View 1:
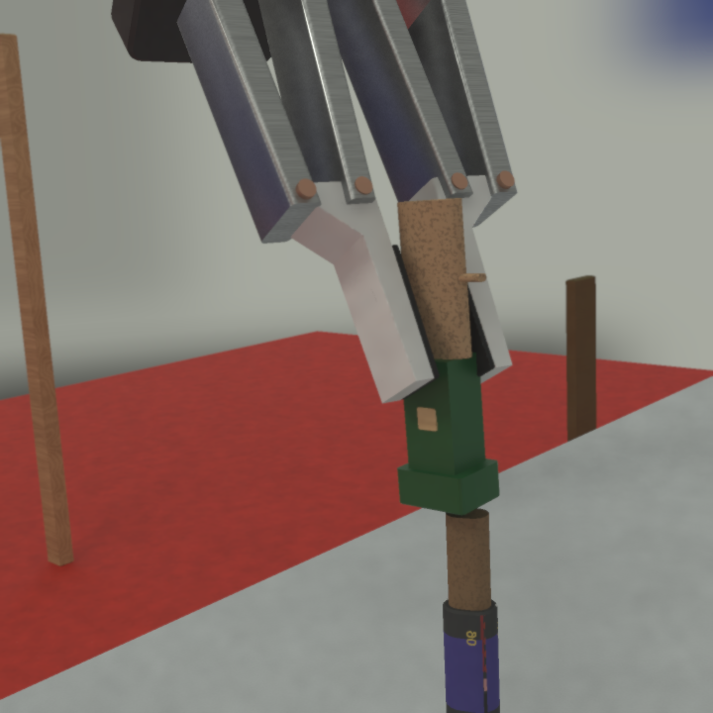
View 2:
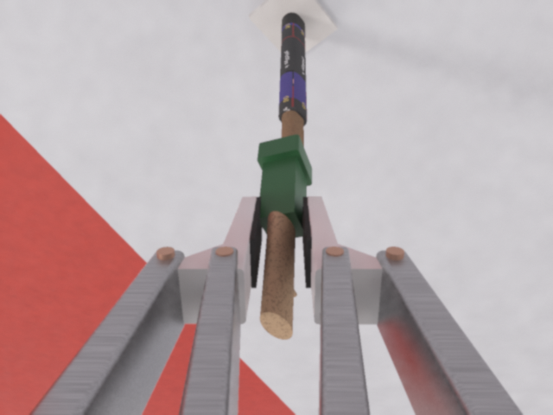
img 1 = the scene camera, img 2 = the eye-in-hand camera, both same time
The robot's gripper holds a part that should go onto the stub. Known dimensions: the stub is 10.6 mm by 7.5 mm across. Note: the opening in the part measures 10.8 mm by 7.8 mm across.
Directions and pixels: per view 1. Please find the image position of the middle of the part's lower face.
[449, 499]
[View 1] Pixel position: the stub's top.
[467, 512]
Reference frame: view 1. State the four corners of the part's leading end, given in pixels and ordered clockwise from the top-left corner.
[397, 503], [437, 484], [501, 495], [463, 516]
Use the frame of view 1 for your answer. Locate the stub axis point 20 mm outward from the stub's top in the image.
[464, 433]
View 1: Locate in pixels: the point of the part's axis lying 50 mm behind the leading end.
[435, 297]
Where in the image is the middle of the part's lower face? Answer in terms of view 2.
[286, 156]
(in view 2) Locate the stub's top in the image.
[292, 157]
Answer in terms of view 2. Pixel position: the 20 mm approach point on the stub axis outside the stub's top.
[292, 194]
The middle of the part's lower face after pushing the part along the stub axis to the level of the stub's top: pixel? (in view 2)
[286, 151]
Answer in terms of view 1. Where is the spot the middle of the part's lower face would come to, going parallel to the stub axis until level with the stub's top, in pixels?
[450, 511]
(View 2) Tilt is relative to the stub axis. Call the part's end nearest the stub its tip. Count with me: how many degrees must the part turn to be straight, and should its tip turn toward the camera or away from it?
1.5 degrees, toward the camera.
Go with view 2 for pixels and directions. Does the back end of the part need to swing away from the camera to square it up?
Yes
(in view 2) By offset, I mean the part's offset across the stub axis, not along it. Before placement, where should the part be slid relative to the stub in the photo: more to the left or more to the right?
It should be slid more to the right.
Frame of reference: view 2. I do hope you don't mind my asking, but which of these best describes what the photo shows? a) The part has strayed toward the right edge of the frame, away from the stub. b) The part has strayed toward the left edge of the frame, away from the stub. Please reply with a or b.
b
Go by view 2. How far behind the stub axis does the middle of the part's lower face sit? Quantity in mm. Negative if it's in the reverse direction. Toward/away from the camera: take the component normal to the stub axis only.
-3
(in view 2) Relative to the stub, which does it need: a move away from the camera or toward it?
away
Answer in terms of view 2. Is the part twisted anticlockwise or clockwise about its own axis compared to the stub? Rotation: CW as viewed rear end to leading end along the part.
clockwise
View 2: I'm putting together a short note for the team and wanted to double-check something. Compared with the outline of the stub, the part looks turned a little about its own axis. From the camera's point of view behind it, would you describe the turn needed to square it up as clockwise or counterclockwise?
Counterclockwise
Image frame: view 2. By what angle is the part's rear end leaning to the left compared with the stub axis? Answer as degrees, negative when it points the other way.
1.4
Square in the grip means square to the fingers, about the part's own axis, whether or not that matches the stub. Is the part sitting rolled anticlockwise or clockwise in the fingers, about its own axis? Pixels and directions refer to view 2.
anticlockwise
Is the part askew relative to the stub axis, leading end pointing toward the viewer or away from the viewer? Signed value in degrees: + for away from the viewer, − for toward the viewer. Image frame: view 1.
-0.4
